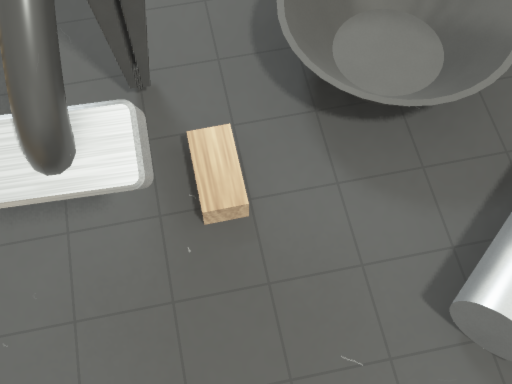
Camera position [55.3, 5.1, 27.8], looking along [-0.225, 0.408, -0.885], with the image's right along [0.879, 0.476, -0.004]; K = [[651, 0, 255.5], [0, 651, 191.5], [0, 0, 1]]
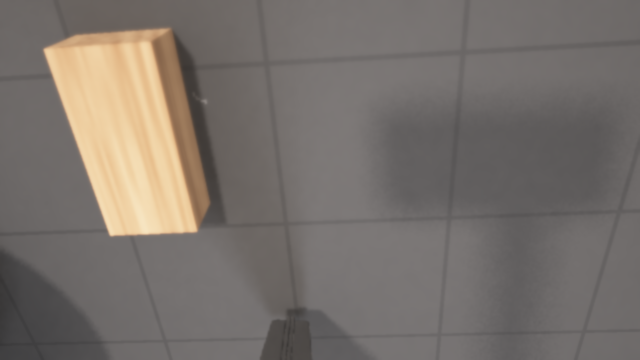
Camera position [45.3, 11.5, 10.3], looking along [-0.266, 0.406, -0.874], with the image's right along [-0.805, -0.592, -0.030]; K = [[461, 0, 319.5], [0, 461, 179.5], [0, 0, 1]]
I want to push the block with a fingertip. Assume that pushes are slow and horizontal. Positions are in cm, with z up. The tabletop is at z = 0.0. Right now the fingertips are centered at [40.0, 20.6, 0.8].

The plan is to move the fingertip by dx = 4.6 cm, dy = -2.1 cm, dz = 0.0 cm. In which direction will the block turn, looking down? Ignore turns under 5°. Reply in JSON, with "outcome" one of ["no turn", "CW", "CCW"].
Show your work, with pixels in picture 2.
The push goes from [291, 336] to [187, 206].
In picture 2, it goes mostly up.
The center of mass is at [139, 137]. Projected to the push's height, it's at [136, 140].
The push's line passes through the center of mass.
Pushing up, through the center of mass, slides it with almost no turn.
Answer: {"outcome": "no turn"}
